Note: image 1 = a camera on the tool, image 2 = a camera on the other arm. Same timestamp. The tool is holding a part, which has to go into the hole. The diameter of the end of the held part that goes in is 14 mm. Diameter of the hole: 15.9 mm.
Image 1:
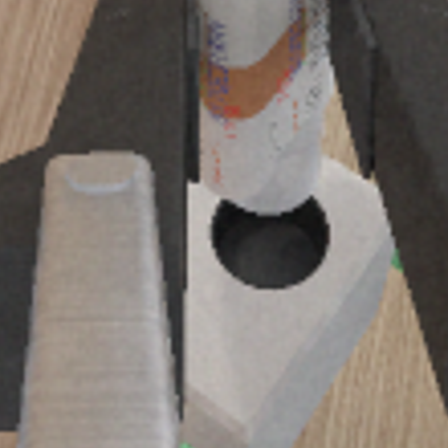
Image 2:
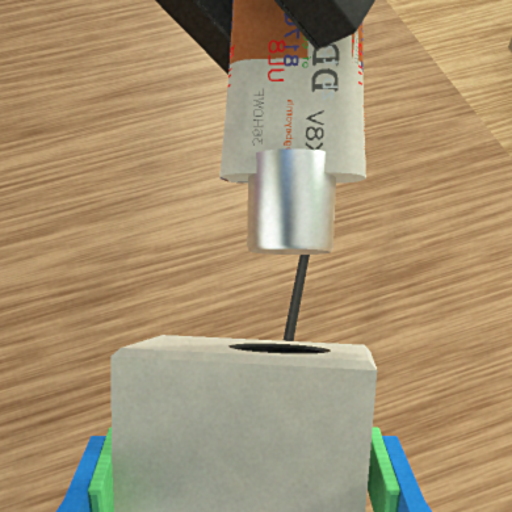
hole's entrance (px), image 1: (270, 231)
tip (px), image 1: (267, 167)
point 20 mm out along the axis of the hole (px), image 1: (277, 161)
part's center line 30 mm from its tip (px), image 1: (267, 37)
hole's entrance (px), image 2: (279, 348)
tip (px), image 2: (289, 251)
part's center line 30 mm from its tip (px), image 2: (295, 48)
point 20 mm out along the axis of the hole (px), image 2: (285, 221)
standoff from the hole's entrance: 15.4 mm
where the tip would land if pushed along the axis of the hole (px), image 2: (284, 347)
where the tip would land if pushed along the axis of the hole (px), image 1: (262, 220)
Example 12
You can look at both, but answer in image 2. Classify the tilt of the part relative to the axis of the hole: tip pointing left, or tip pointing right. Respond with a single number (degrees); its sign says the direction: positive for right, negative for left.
1
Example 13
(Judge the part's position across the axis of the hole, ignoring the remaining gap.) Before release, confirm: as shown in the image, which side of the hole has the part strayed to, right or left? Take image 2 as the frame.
Right
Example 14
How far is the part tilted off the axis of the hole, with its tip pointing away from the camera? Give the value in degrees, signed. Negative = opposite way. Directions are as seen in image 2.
-2
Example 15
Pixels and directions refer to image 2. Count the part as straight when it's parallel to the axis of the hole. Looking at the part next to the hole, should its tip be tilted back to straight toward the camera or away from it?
Its tip should be tilted back away from the camera.
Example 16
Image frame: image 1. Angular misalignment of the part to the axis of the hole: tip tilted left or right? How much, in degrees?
right, 3°
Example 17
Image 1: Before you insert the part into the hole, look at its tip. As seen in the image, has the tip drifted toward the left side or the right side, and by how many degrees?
The right side, 3 degrees
